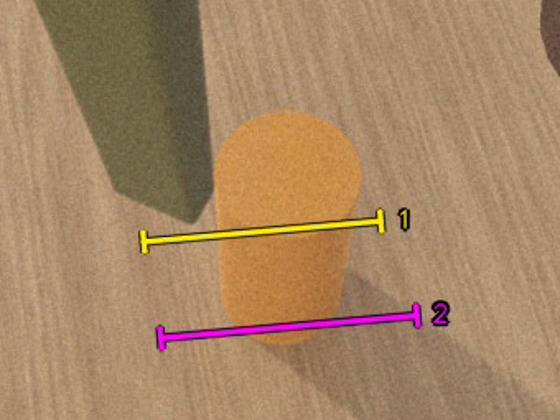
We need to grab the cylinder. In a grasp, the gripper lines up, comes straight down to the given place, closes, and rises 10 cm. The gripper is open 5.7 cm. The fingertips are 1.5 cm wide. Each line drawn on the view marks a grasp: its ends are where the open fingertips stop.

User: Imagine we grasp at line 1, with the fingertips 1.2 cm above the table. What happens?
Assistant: It's held firmly, and lifts cleanly.
